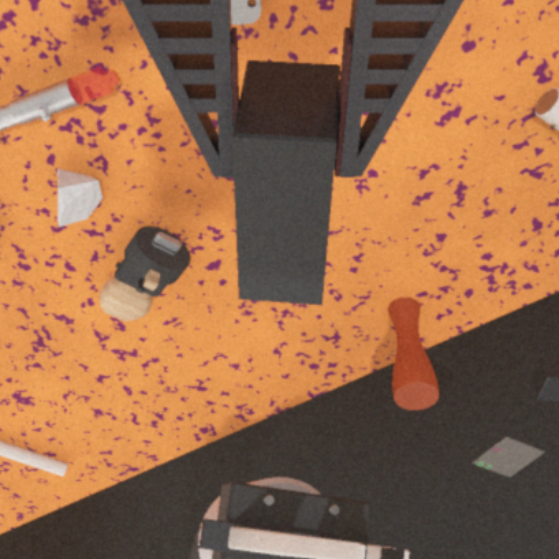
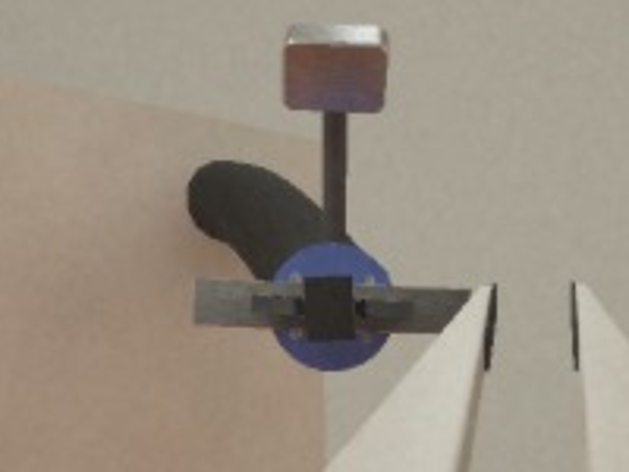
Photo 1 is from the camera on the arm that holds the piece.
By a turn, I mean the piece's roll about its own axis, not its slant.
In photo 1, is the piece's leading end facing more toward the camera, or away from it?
away
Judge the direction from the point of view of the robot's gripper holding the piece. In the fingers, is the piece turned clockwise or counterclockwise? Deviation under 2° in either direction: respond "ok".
clockwise
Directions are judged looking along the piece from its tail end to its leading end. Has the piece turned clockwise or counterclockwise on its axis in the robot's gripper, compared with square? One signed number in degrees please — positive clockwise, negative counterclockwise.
5
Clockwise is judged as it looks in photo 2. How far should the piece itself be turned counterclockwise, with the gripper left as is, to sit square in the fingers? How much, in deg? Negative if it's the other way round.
-5
